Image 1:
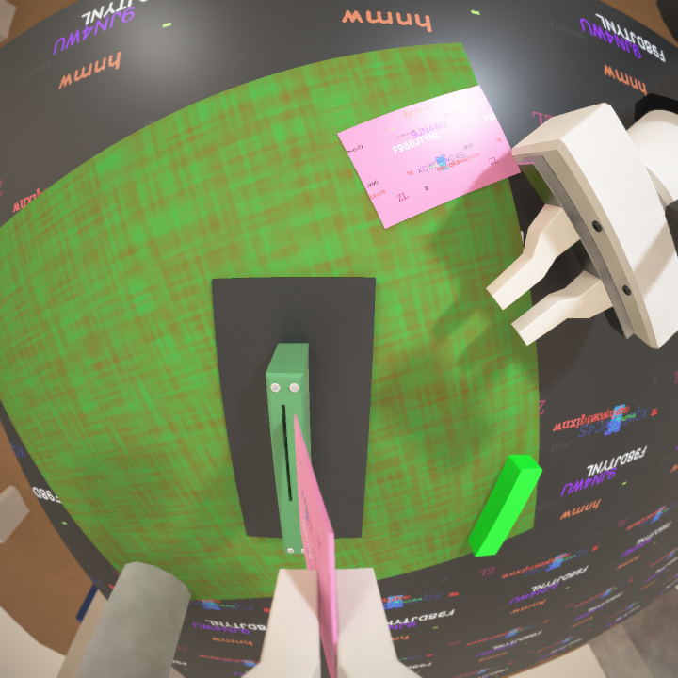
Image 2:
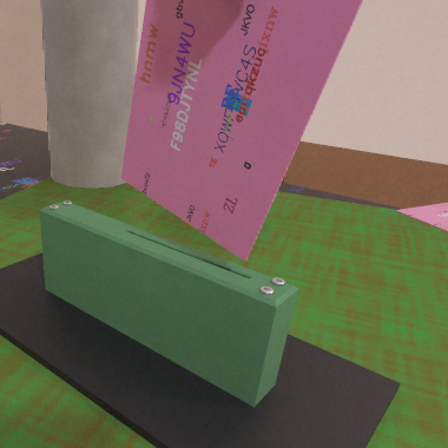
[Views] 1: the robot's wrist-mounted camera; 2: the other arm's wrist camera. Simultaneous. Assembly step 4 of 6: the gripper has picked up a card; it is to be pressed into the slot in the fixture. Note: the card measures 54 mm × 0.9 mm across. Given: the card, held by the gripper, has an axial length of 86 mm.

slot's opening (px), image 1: x=286, y=458
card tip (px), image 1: x=298, y=477
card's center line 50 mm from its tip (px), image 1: x=312, y=545
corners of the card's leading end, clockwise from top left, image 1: x=294, y=418, x=296, y=417, x=302, y=529, x=300, y=529
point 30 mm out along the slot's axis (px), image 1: x=280, y=504
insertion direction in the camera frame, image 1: [-0.04, -0.29, 0.96]
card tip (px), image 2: x=179, y=216
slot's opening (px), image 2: x=182, y=251
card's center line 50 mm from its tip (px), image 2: x=221, y=61
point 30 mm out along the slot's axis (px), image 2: x=190, y=168
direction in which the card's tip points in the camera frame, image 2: [-0.14, 0.68, 0.72]
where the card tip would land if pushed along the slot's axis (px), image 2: x=175, y=258
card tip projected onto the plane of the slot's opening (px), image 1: x=300, y=456

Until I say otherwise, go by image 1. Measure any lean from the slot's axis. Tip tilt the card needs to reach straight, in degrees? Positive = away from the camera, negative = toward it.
-17°

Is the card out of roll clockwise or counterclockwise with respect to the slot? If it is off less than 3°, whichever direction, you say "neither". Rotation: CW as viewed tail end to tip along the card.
neither

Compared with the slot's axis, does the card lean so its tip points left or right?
left

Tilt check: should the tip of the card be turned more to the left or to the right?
right

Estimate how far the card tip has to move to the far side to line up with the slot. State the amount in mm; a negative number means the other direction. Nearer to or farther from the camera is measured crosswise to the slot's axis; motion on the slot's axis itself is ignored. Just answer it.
2.3

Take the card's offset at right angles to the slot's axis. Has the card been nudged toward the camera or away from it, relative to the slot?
Toward it

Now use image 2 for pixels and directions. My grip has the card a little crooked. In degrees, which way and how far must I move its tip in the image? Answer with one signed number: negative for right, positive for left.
-8°

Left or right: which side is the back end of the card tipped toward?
Right
